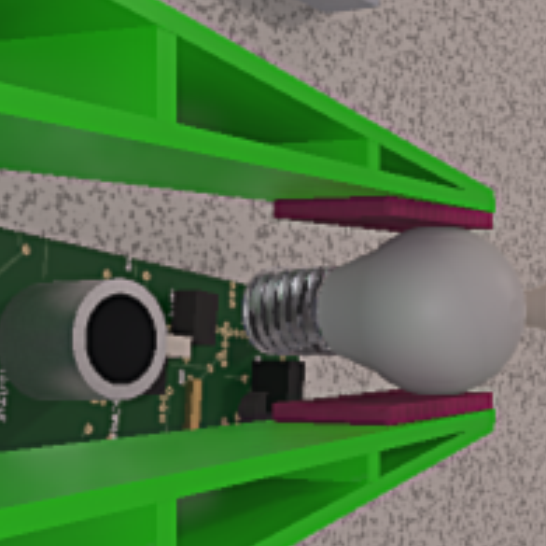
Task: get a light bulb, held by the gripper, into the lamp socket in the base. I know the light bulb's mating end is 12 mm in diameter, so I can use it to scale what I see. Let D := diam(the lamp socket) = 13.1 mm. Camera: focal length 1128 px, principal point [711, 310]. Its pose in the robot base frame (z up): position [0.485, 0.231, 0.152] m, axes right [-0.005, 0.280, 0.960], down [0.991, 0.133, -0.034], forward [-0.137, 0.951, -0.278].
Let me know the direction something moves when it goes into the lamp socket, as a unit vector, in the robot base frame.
[0.00, 0.00, -1.00]

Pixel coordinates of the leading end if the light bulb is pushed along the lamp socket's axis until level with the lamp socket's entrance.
[104, 317]

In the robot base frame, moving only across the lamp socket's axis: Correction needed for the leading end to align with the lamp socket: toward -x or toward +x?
+x

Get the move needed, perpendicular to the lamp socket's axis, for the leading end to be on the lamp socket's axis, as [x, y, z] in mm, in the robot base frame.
[2.7, 3.5, 0.0]

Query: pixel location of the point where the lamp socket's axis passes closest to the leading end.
[286, 333]

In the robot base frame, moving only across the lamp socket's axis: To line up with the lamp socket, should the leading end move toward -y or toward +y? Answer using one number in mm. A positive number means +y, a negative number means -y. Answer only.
3.5

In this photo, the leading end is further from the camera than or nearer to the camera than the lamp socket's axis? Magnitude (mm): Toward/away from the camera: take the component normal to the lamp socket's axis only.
3.0 mm nearer

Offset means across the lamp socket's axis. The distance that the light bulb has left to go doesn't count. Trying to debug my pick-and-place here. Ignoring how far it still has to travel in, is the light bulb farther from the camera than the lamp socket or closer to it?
Closer

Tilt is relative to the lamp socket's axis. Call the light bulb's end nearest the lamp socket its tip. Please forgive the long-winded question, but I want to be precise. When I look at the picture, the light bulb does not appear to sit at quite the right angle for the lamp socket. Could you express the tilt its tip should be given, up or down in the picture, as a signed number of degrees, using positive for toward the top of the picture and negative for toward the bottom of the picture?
-2°

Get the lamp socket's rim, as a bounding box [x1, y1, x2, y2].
[84, 292, 156, 385]

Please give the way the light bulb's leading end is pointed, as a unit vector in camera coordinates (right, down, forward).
[-0.95, 0.00, 0.31]

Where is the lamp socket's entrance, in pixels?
[122, 339]

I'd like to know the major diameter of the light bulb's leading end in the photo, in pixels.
87

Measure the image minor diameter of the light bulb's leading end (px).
59

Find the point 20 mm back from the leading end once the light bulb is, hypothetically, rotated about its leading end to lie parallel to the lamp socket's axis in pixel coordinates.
[404, 305]

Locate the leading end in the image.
[270, 310]
